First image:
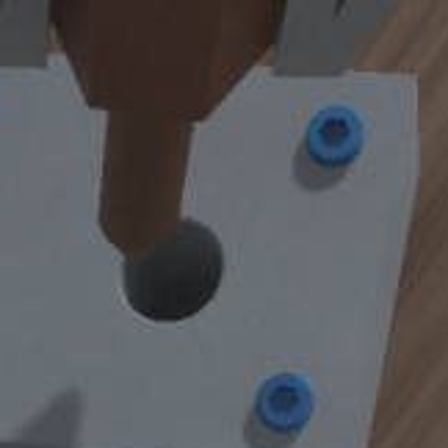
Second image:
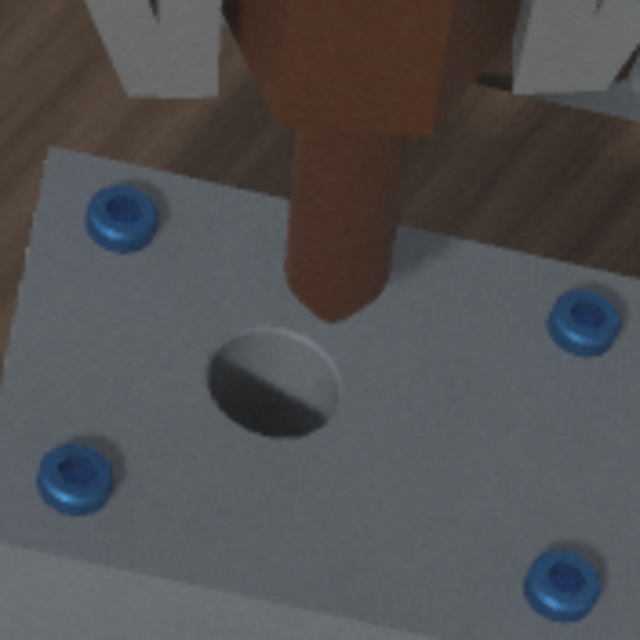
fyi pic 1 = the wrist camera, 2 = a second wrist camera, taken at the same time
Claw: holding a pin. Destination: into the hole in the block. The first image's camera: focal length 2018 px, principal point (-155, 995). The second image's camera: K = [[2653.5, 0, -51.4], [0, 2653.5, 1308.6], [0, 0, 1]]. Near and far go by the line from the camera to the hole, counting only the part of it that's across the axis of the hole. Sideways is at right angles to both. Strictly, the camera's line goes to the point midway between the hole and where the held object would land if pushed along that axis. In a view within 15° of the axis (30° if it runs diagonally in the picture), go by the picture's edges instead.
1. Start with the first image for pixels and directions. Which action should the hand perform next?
Tilt the pin's tail end 15 degrees left and 7 degrees towards the camera, pivoting on its tip. Shift the pin 1.7 mm right. Then push it straight in.
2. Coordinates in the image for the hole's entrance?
(170, 270)
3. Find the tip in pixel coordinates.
(135, 242)
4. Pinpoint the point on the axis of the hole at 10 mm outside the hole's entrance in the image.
(154, 229)
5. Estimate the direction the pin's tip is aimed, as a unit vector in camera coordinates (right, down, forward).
[0.07, 0.18, 0.98]
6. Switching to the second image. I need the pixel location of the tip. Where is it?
(333, 301)
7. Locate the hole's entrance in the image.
(274, 381)
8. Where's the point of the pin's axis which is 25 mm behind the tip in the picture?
(365, 35)
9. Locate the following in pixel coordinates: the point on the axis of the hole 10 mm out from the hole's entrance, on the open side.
(314, 265)
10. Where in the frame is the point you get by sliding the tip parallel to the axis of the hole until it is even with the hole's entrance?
(303, 384)
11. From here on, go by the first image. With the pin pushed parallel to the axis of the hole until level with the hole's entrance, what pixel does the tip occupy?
(148, 272)
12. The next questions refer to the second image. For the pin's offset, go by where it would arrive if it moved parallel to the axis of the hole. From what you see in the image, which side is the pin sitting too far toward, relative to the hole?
The right
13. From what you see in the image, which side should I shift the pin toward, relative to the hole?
The left
